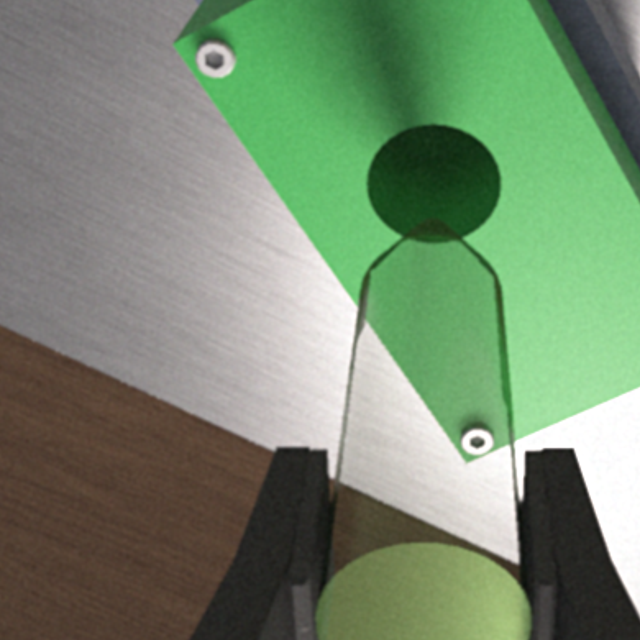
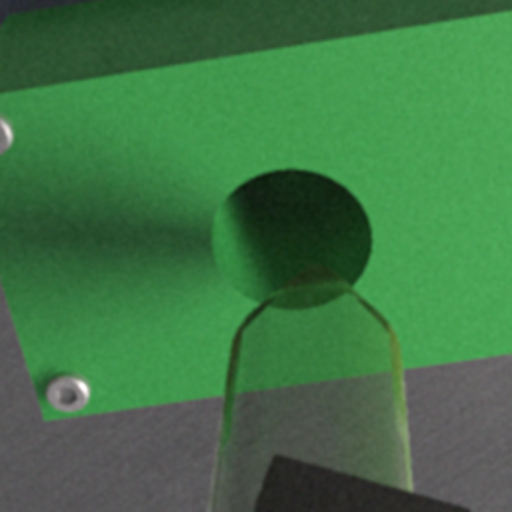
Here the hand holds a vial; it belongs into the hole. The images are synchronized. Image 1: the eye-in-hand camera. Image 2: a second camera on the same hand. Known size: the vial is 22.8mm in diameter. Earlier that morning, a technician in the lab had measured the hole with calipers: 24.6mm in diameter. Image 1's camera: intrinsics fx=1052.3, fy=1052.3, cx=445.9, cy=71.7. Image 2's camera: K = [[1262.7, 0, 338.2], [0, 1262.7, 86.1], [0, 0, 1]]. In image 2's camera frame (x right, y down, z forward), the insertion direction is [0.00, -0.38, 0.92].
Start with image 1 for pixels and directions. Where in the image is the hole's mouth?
[433, 185]
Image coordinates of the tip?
[432, 231]
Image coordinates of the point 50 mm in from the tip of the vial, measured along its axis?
[428, 429]
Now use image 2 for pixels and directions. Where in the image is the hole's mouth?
[292, 241]
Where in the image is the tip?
[317, 280]
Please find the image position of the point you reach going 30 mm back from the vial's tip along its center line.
[314, 407]
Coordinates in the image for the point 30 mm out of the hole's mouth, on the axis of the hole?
[284, 354]
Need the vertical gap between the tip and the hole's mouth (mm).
9.0 mm
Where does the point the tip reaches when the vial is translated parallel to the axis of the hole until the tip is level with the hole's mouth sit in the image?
[318, 250]
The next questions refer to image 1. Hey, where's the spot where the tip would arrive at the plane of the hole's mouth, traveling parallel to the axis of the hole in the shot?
[433, 206]
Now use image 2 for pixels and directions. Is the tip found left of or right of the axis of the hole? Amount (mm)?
Right, 4.1 mm
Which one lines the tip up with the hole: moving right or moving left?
Left
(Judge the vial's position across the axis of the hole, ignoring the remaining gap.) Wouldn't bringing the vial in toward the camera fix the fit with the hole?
Yes
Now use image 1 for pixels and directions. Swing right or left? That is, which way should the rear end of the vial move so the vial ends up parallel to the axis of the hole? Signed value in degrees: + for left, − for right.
0
